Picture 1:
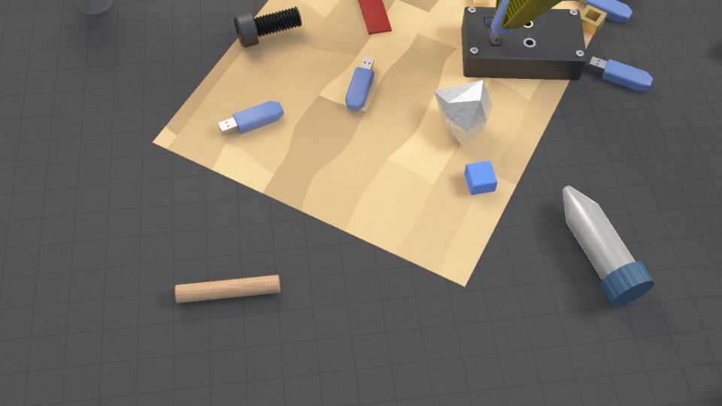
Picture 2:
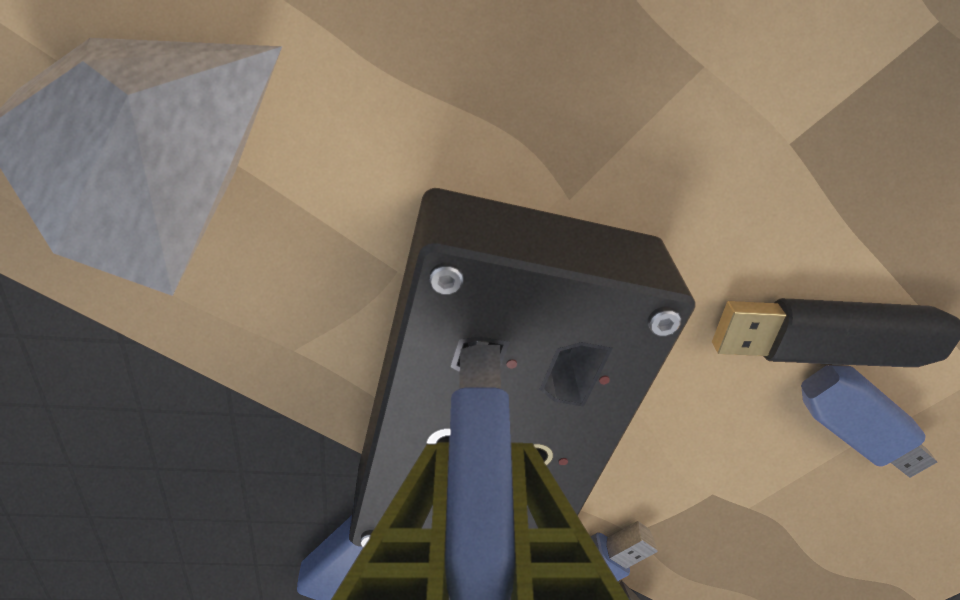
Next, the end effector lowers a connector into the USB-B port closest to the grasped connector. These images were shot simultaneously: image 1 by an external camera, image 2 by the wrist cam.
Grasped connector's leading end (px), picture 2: [480, 357]
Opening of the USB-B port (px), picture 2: [478, 357]
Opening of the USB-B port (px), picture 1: [496, 41]
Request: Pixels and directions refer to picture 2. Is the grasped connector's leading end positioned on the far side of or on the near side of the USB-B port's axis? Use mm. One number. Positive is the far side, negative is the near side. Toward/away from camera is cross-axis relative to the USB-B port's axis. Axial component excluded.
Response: -0.6
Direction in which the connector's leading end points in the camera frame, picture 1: [-0.18, 0.52, 0.84]
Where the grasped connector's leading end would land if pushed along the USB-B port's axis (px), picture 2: [479, 355]
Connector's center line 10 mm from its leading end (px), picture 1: [499, 31]
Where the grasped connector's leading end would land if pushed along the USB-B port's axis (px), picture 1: [495, 41]
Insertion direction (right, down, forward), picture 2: [-0.04, -0.58, 0.81]
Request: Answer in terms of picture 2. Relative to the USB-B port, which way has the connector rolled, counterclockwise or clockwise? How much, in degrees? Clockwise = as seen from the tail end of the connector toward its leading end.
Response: Counterclockwise, 15 deg
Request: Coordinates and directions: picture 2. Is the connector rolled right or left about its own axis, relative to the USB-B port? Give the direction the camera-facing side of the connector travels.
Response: Left
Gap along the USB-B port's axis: 0.8 mm
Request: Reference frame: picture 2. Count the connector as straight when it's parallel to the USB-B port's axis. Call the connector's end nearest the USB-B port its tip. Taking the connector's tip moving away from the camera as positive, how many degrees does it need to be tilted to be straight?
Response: 10°
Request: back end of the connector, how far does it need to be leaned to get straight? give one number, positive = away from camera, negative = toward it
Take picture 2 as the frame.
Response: -10°
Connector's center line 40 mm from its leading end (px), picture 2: [480, 570]
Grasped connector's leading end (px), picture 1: [495, 40]
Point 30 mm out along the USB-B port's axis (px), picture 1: [502, 12]
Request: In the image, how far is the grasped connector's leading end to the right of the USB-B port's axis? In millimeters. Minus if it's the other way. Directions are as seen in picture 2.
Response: 0.2
